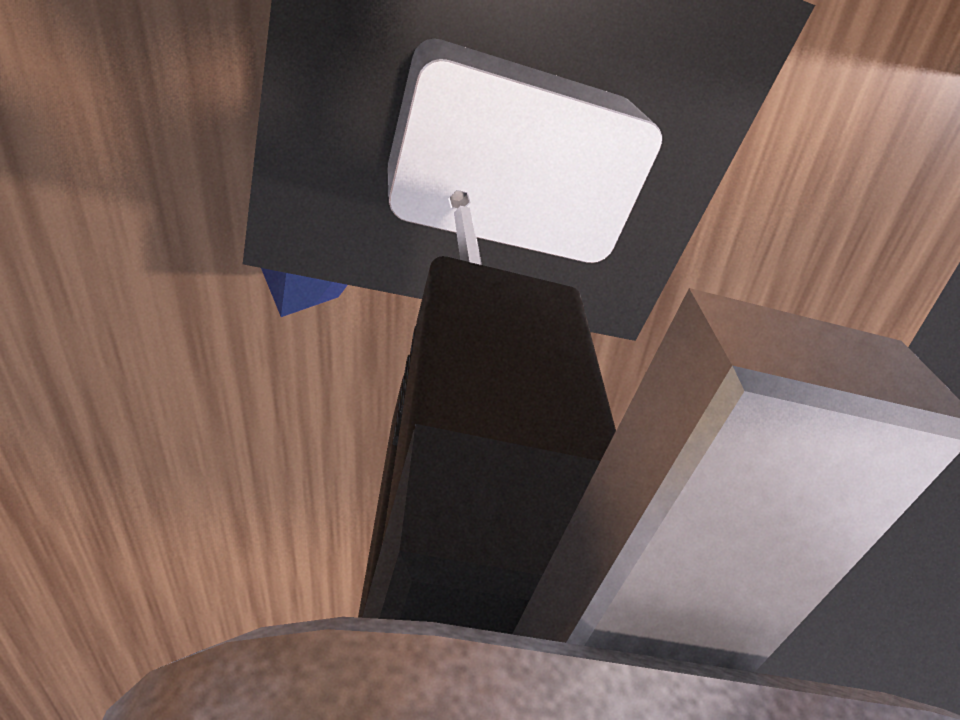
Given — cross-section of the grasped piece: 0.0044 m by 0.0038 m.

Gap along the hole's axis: 11.6 mm
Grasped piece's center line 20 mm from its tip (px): [469, 254]
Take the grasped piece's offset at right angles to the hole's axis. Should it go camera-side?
No.
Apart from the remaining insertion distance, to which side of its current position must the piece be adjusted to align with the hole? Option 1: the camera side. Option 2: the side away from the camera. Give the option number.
2
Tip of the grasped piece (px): [463, 213]
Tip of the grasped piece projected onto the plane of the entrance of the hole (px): [457, 193]
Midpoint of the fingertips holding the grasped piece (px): [480, 358]
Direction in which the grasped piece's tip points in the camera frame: [-0.09, -0.59, 0.80]
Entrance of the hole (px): [459, 200]
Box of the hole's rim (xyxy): [449, 191, 469, 209]
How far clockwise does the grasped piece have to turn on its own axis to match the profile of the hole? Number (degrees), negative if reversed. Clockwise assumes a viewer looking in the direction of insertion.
2.2
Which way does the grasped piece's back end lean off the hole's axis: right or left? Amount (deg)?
Left, 2.1°
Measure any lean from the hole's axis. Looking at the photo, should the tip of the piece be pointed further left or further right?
It should be pointed further left.
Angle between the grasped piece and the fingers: 5.4°
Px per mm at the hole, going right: 4.1
